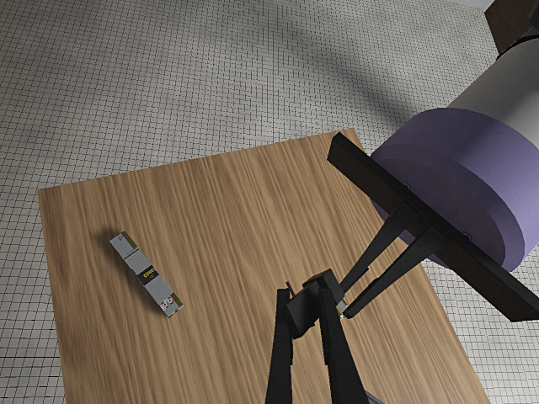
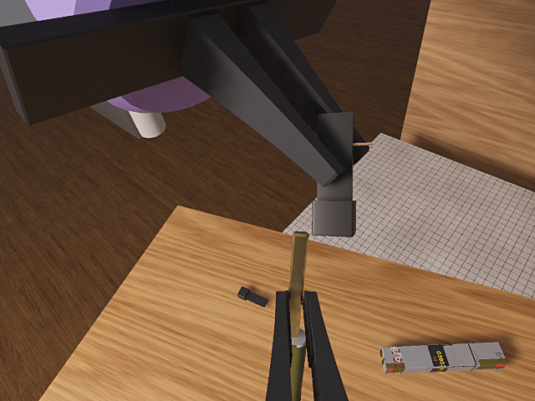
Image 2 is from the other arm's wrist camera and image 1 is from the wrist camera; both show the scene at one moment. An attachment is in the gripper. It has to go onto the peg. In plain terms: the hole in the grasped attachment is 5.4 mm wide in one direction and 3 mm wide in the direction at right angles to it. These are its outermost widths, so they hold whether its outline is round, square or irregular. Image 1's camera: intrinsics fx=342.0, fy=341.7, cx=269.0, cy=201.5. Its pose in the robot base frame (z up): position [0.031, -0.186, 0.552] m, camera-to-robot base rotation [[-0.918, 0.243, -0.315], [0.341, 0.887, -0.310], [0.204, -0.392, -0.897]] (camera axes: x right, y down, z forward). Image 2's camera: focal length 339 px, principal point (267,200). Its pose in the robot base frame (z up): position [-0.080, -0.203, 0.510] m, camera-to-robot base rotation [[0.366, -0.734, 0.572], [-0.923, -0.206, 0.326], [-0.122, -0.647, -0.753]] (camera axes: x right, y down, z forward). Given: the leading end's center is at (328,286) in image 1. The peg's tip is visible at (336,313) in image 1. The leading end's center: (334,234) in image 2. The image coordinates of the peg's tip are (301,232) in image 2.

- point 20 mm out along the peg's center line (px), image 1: (335,317)
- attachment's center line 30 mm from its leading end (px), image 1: (297,315)
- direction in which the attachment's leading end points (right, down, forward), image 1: [0.47, -0.09, 0.88]
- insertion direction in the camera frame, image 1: [0.20, 0.25, 0.95]
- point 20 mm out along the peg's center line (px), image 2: (306,172)
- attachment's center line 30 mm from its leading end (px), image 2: (335,132)
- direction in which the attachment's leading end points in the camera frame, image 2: [-0.01, 1.00, 0.02]
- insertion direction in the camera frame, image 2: [-0.04, 0.90, 0.44]
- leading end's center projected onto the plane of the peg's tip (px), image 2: (333,242)
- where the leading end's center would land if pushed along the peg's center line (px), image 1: (328,286)
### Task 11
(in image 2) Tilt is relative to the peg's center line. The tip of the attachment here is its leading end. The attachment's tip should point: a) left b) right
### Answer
a
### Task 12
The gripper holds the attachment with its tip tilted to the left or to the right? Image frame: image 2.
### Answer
The tip is tilted to the right.
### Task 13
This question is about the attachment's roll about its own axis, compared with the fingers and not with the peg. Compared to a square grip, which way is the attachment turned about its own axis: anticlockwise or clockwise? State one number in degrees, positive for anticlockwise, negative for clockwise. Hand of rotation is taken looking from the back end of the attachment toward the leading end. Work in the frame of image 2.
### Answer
30.0
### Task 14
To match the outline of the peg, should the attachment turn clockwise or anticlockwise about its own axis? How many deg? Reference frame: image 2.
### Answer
anticlockwise, 14.7°
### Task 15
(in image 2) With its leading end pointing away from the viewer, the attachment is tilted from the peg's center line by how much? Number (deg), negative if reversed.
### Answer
-24.5
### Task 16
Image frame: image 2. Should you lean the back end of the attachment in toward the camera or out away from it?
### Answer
toward
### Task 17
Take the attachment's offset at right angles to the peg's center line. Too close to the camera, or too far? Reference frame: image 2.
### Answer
Too close.
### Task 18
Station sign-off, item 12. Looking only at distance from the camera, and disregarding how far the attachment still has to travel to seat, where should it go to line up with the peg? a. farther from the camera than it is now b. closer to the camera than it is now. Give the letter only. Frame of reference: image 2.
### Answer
a
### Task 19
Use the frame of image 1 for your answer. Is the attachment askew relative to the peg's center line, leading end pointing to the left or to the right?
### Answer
right
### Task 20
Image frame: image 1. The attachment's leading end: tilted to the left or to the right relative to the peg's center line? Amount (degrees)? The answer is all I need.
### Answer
right, 17.3°
